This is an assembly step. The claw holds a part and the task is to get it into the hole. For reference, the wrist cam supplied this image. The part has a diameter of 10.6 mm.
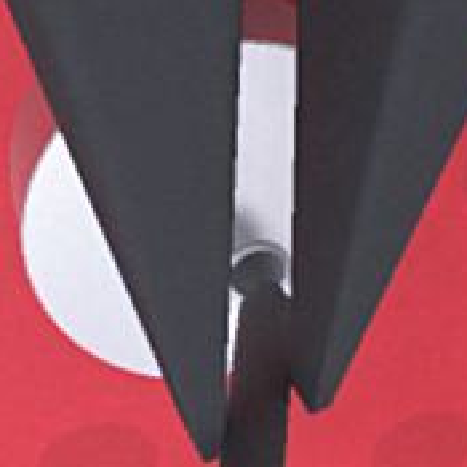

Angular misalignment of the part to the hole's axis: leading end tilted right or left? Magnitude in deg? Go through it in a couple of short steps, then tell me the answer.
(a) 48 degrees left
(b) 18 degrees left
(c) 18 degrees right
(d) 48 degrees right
Leading end at [269, 288]
30 mm back along its center line: [258, 406]
If it were straight, that would be at [315, 394]
The difference has a component of 57.5 px left
At about 6.07 px/mm, that's 57.5 / 6.07 = 9.5 mm
Its rear end leans asin(9.5 / 30) = 18° that way, so its leading end points right
So: c

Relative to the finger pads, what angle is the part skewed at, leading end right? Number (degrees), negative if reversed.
30

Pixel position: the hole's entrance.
[257, 274]

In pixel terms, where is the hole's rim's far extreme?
[266, 295]

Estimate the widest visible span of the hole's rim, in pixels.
58 px

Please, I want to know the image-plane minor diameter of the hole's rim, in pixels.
46 px

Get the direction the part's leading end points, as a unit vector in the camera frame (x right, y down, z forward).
[0.08, -0.72, 0.69]

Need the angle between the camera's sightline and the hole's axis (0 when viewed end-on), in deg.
38 degrees

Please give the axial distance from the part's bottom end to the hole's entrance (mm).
4.7 mm

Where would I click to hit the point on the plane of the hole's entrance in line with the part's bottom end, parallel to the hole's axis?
[263, 273]
